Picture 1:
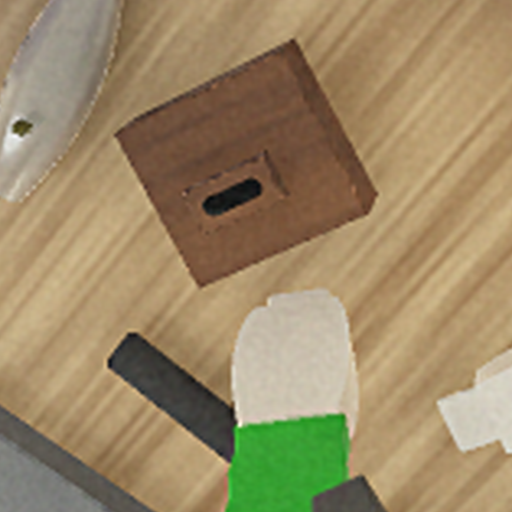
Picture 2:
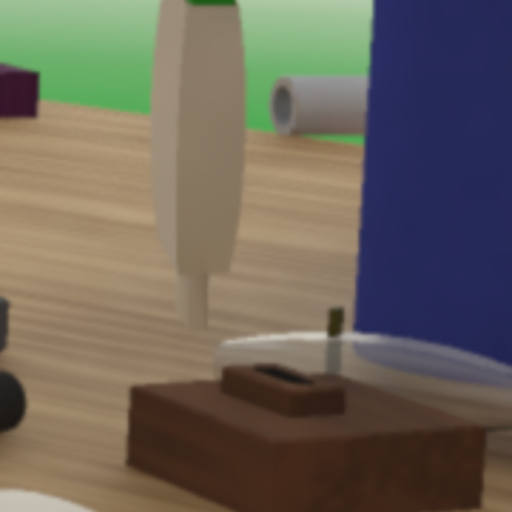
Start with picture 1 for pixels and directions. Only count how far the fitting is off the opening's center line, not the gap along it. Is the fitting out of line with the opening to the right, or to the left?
right

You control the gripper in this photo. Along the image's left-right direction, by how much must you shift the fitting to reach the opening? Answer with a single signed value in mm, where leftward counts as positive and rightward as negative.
+12.9 mm

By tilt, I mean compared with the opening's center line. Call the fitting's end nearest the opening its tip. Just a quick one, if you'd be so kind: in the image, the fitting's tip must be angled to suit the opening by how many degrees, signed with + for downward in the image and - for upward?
+2°

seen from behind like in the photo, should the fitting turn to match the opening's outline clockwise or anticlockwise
anticlockwise

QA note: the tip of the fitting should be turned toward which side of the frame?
Right

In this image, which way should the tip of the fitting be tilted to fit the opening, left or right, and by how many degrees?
Right, 11 degrees

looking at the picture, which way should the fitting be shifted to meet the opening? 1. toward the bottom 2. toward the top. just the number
2

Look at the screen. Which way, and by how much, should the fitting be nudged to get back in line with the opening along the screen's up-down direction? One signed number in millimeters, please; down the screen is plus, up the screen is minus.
-11.9 mm
